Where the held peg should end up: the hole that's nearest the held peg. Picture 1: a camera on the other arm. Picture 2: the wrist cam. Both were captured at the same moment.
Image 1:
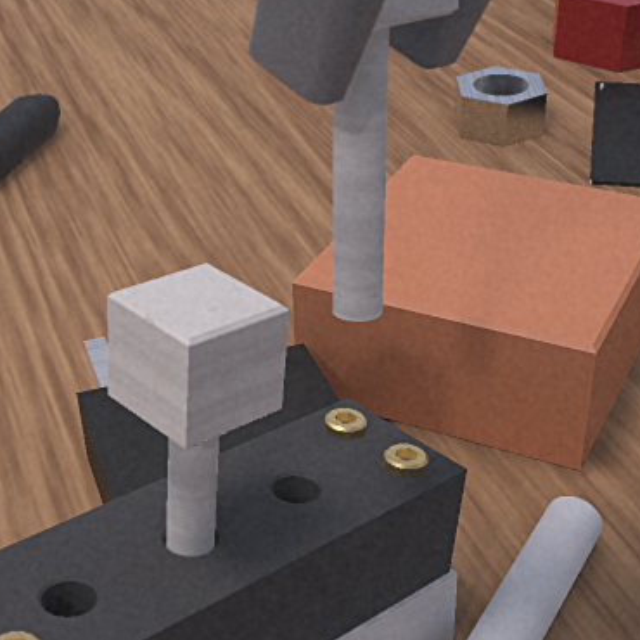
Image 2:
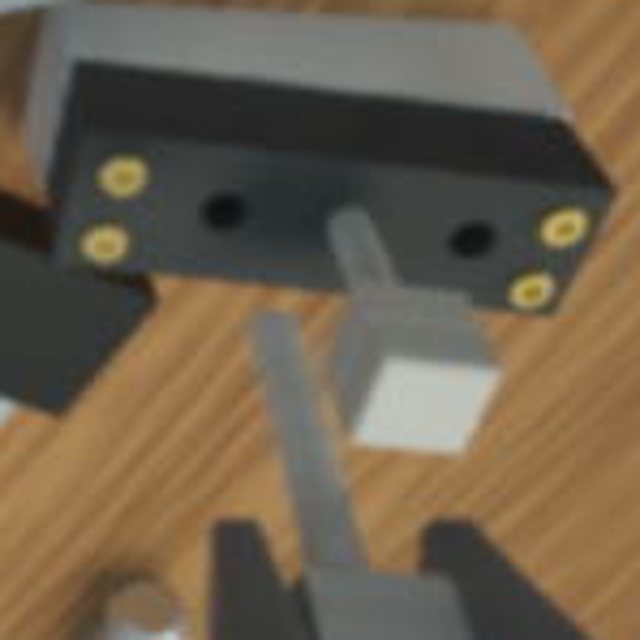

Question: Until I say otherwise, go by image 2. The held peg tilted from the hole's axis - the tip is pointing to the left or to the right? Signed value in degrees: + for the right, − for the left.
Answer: +1

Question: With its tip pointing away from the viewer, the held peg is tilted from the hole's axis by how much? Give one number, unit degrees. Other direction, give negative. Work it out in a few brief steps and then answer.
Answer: Tip at [272, 325]
30 mm back along its center line: [349, 612]
If it were straight, that would be at [352, 591]
The difference has a component of 21.6 px away from the viewer
At about 7.54 px/mm, that's 21.6 / 7.54 = 2.9 mm
Its tail end leans asin(2.9 / 30) = 6° that way, so its tip points toward the viewer
=> -6

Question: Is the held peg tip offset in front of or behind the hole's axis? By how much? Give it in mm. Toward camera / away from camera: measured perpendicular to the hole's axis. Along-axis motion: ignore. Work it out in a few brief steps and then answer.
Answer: Image 2: tip at [272, 325], hole at [224, 214]
Image 1: tip at [357, 311], hole at [296, 487]
Let g be the gap along the axis, d the offset away from image 2's camera, and s the offset to the right in image 2
s ≈ 1.6 mm
In image 2 it looks 11.9 mm out along the axis: 0.65 g + 0.76 d - 0.01 s = 11.9
In image 1 it looks 4.7 mm across the axis (right is positive): -0.96 d - 0.29 s = 4.7
Solving: g = 24.6 mm, d = -5.4 mm
=> 5.4 mm in front
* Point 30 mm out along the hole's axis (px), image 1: [316, 248]
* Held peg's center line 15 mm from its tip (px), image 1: [359, 169]
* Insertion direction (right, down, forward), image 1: [-0.07, 0.85, 0.53]
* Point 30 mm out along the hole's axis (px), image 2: [278, 405]
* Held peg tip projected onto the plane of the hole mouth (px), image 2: [227, 176]
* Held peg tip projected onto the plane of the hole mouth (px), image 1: [336, 506]

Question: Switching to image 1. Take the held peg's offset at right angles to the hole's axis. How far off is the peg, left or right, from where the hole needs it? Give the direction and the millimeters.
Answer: 4.8 mm right

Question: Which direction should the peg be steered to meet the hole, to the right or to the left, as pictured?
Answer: It should be steered to the left.
